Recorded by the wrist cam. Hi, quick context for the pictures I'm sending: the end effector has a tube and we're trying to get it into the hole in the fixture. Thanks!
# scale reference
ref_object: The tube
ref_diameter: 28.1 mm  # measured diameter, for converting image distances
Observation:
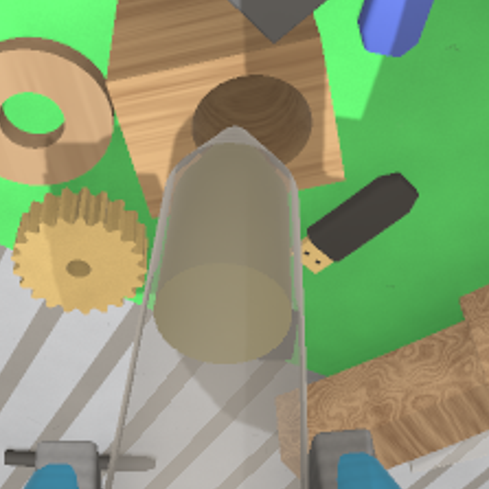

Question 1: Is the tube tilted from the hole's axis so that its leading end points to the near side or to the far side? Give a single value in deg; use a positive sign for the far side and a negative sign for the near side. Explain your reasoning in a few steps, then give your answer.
If it were straight, the tube would be seen about 35° from end-on
It's seen about 30° from end-on
Its rear end leans 35 - 30 = 5° to the near side, so its leading end points to the far side
Answer: 5
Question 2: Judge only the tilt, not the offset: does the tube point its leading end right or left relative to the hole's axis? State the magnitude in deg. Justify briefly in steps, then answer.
Leading end at (235, 139)
50 mm back along its center line: (225, 276)
If it were straight, that would be at (249, 293)
The difference has a component of 21.3 px left
At about 5.43 px/mm, that's 21.3 / 5.43 = 3.9 mm
Its rear end leans asin(3.9 / 50) = 4° that way, so its leading end points right
Answer: 4 deg right
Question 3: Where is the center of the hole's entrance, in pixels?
(252, 126)
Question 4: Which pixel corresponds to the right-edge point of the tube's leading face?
(250, 138)
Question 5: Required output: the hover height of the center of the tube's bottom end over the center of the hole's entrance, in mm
3.0
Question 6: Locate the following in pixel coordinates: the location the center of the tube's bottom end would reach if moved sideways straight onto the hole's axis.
(253, 134)
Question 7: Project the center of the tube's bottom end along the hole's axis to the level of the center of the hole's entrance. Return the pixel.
(234, 132)
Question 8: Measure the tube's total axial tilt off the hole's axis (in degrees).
7
